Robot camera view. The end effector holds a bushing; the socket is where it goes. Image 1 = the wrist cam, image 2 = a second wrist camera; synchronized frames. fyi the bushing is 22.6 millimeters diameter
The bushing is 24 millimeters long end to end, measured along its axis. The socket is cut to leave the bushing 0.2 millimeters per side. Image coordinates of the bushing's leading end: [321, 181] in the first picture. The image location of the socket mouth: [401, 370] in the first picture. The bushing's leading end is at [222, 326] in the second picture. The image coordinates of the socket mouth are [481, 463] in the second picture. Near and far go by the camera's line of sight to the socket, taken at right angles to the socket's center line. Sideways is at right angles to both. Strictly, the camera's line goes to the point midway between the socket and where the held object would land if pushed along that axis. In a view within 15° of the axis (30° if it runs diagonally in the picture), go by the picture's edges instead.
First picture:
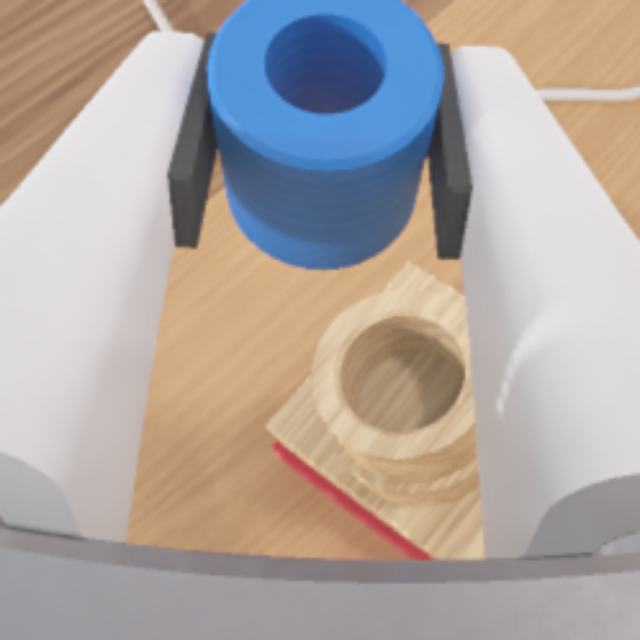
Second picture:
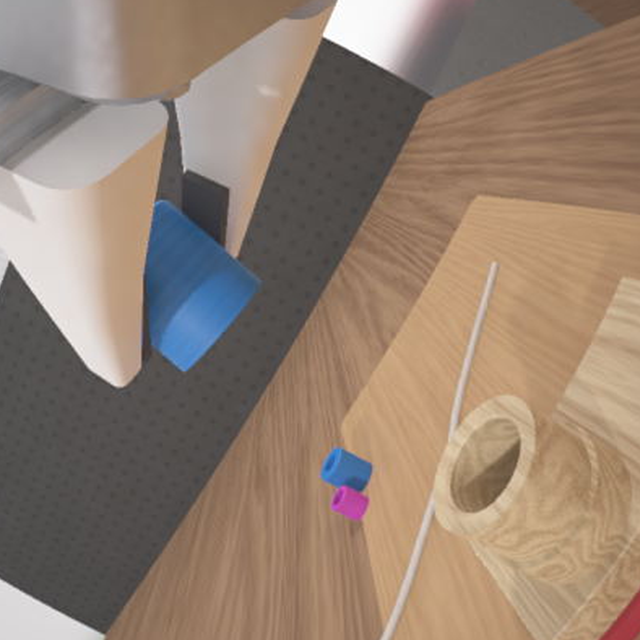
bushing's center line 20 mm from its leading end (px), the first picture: [324, 86]
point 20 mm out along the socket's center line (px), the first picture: [383, 330]
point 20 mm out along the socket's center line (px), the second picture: [415, 427]
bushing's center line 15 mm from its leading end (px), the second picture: [162, 274]
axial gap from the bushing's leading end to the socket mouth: 66 mm
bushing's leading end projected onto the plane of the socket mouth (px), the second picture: [480, 463]
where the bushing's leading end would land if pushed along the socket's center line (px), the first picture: [401, 370]

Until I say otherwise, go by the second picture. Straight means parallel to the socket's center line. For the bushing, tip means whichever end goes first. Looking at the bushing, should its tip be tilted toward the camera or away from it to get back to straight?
away

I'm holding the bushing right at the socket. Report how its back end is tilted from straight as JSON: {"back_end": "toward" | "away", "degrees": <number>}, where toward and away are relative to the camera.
{"back_end": "away", "degrees": 3}

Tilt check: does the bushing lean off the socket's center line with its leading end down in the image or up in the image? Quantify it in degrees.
down, 14 deg

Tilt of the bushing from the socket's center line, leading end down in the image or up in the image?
down

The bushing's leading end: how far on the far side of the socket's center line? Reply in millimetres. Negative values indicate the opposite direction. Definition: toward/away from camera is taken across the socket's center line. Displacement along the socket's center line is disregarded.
0

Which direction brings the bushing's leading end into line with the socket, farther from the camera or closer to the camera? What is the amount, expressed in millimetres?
0 mm
